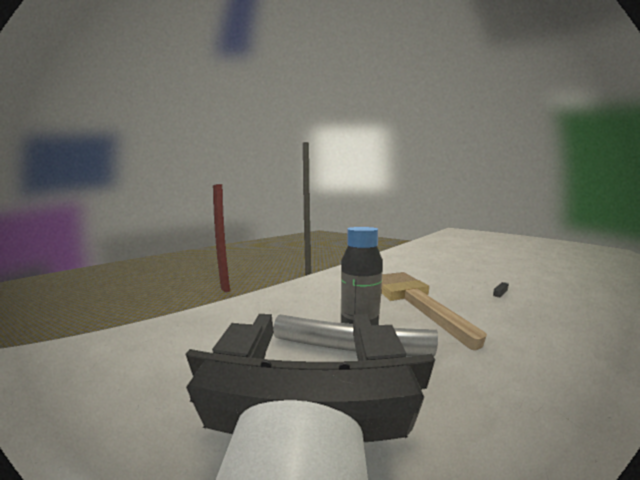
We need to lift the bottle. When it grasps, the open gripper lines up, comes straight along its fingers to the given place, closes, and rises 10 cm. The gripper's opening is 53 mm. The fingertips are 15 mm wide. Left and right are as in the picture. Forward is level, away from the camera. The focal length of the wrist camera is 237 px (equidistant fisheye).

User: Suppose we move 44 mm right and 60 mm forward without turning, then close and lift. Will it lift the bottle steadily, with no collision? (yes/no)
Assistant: no
